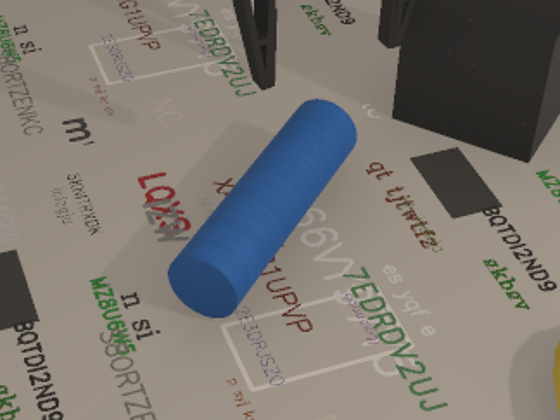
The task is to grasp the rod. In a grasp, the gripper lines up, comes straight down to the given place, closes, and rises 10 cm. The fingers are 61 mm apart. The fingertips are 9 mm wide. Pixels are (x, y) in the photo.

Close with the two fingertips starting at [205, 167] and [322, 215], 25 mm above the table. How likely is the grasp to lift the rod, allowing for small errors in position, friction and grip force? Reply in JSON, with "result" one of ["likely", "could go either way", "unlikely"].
{"result": "could go either way"}
